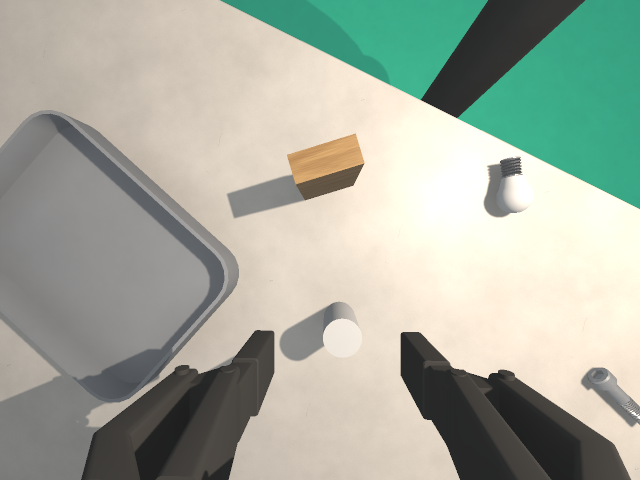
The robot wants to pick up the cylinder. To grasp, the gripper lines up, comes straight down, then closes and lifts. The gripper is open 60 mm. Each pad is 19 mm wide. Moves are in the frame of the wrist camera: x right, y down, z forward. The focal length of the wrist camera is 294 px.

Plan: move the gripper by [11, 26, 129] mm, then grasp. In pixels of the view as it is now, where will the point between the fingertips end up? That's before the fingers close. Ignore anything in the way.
[340, 327]

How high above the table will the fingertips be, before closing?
20 mm

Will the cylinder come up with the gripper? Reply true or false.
true
